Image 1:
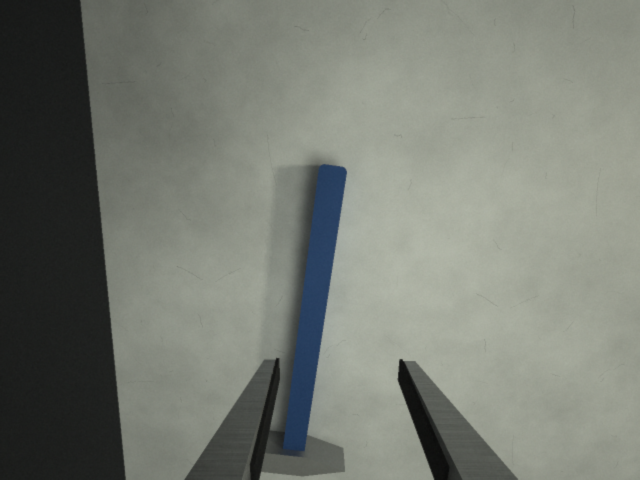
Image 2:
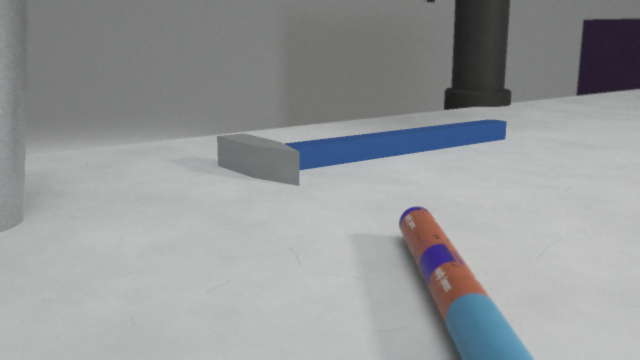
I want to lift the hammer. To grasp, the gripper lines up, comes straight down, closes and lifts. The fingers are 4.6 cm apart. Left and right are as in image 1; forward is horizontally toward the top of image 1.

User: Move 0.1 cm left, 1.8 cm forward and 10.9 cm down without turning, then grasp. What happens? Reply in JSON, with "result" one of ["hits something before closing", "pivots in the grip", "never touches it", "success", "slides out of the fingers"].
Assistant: {"result": "pivots in the grip"}

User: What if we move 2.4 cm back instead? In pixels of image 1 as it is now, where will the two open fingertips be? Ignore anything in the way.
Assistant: [281, 417] and [394, 419]

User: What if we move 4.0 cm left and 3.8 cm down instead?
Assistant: [214, 317] and [302, 318]

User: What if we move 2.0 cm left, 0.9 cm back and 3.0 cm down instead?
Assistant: [250, 342] and [341, 343]

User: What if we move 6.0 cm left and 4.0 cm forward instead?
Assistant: [107, 270] and [236, 272]

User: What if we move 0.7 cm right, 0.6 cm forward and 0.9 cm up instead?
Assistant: [294, 370] and [425, 372]

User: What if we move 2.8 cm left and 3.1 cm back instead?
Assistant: [214, 431] and [325, 433]

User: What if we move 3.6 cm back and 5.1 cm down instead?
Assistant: [294, 361] and [371, 362]

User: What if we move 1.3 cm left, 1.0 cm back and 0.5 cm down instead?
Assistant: [251, 380] and [362, 382]
